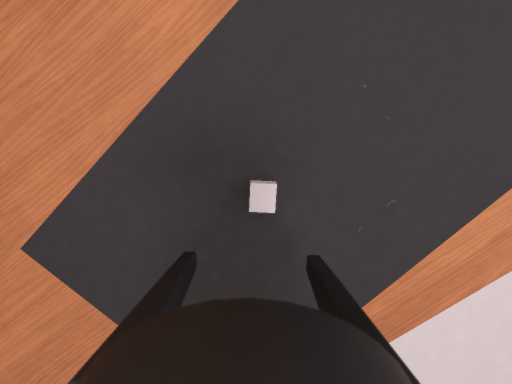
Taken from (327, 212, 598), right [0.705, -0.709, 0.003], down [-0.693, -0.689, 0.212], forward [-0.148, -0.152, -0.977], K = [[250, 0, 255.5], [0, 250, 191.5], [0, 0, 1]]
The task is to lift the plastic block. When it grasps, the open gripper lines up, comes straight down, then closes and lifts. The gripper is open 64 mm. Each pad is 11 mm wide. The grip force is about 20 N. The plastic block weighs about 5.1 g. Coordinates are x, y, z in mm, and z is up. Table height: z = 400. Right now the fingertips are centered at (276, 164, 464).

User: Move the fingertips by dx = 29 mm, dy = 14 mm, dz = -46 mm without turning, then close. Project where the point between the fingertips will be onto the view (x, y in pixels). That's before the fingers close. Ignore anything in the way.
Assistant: (266, 193)

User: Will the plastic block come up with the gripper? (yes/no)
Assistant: no

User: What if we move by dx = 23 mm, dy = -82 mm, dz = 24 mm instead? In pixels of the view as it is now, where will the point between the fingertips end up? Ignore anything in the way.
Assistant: (392, 355)

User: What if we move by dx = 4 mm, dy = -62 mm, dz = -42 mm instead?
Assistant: (312, 283)
